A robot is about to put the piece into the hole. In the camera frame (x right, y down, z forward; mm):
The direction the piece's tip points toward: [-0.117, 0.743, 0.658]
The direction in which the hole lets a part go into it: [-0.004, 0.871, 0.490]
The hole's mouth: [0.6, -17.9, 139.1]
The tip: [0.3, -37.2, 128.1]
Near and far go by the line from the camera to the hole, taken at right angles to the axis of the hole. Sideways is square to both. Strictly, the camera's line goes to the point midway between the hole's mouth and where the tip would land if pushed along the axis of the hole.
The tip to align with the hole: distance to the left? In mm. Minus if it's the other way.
0

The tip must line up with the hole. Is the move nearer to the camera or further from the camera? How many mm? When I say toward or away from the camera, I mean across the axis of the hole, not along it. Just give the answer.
0 mm

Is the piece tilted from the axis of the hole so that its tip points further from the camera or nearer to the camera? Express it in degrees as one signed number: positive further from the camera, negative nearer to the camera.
12

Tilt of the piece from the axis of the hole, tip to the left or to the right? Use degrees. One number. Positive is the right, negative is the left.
-7
